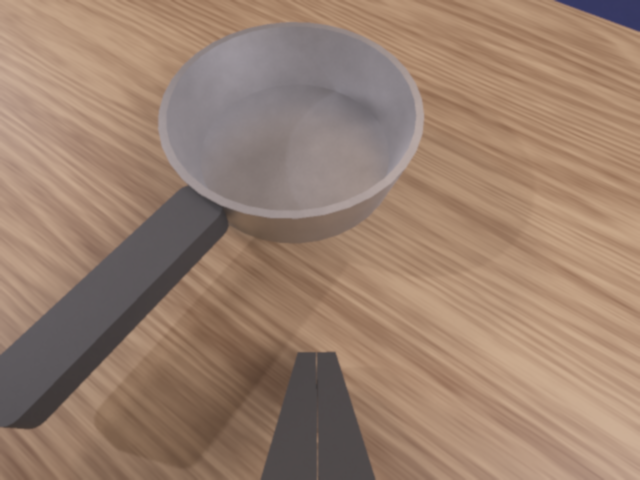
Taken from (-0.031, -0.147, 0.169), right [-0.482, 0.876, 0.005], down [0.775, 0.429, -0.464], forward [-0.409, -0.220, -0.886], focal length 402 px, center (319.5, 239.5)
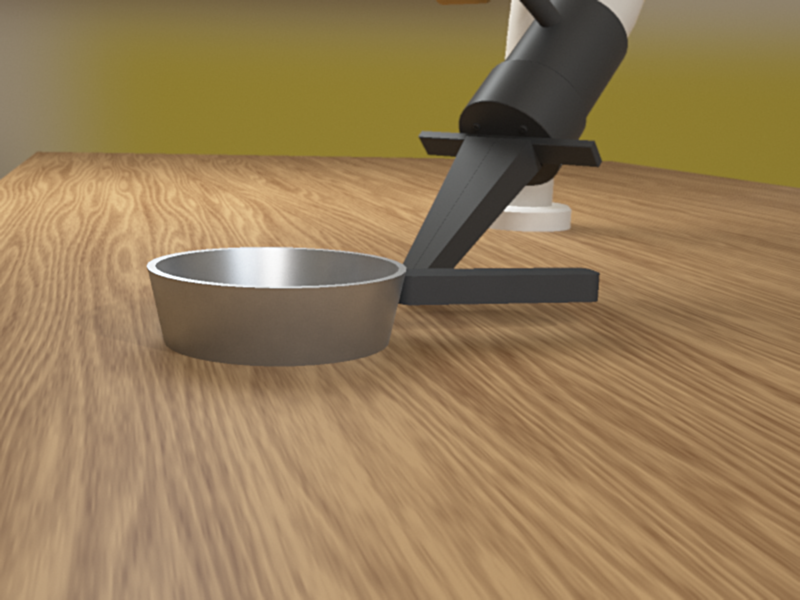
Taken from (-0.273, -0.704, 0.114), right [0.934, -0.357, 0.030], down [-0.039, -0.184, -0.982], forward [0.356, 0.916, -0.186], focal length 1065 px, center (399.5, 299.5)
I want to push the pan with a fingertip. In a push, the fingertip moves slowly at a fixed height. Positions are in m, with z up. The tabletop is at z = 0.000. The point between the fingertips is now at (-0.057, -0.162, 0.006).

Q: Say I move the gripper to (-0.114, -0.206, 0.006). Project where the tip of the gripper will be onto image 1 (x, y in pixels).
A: (293, 209)

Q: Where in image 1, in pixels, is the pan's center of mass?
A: (283, 151)

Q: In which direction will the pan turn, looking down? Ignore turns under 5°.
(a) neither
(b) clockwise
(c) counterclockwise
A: a
